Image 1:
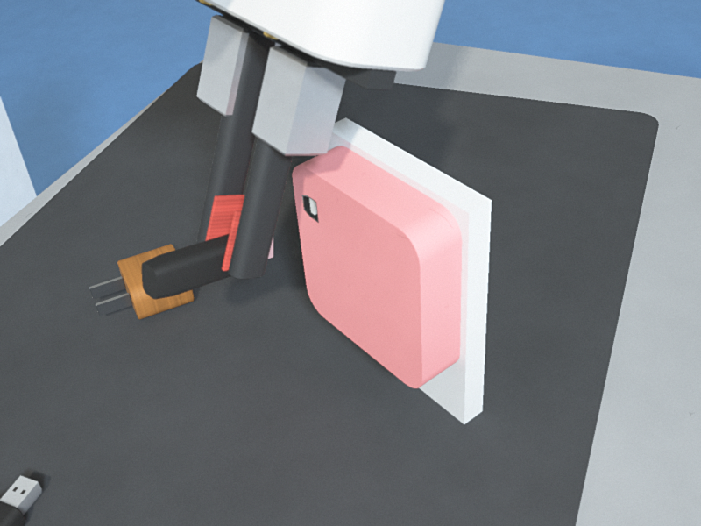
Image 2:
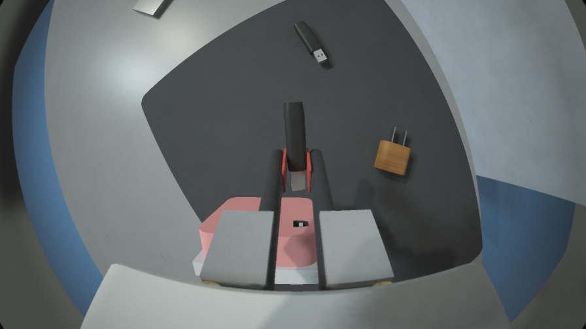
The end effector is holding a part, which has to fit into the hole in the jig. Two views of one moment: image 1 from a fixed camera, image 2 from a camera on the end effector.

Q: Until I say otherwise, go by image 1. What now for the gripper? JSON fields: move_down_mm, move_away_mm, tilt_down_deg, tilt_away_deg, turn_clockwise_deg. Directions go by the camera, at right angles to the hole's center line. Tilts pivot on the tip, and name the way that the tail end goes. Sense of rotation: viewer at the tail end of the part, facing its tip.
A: {"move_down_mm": -4.0, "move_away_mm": -1.7, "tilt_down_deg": 8, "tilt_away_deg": 11, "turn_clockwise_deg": 5}
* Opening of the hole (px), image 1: (310, 207)
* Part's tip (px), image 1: (267, 242)
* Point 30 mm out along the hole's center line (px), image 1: (239, 244)
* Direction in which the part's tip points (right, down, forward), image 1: [0.73, -0.27, 0.63]
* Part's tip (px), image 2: (298, 187)
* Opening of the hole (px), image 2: (300, 223)
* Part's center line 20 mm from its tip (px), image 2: (296, 153)
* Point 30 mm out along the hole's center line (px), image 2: (300, 171)
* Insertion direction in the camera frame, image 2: [0.01, 0.99, 0.12]
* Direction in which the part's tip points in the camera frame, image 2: [0.07, 0.93, 0.35]
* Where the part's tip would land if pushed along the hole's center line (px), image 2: (298, 220)
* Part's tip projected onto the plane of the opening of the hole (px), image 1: (313, 218)
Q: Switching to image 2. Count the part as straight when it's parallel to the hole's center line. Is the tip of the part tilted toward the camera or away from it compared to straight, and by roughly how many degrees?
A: Away from the camera, 14°
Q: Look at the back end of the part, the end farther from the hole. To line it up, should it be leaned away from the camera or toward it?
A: Away
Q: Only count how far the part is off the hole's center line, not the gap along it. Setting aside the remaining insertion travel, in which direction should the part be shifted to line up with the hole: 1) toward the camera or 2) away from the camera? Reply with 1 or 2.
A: 1
